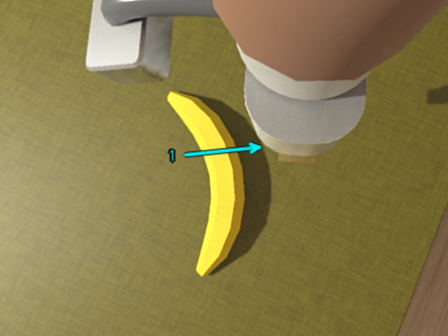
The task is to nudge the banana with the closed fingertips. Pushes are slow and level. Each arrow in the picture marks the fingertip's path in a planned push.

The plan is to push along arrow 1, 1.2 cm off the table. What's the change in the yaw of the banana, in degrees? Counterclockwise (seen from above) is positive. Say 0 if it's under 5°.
-41
